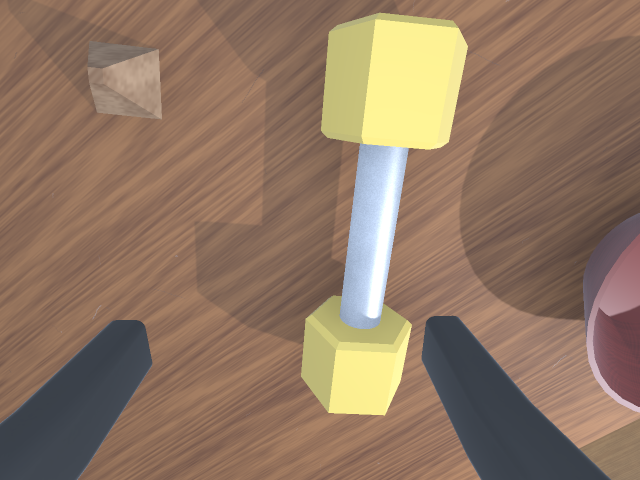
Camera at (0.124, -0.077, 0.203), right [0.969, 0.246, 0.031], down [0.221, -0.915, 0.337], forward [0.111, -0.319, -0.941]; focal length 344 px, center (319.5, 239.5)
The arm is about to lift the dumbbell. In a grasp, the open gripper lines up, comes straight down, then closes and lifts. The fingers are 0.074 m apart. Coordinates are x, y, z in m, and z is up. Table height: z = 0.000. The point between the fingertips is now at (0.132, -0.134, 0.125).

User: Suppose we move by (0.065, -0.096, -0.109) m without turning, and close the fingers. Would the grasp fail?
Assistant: Yes.

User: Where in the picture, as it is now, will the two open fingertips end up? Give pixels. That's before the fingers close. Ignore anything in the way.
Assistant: (305, 379) and (413, 377)

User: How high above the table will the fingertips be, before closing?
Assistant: 0.016 m

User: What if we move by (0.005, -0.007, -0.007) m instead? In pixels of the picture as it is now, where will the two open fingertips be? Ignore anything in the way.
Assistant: (172, 354) and (422, 350)
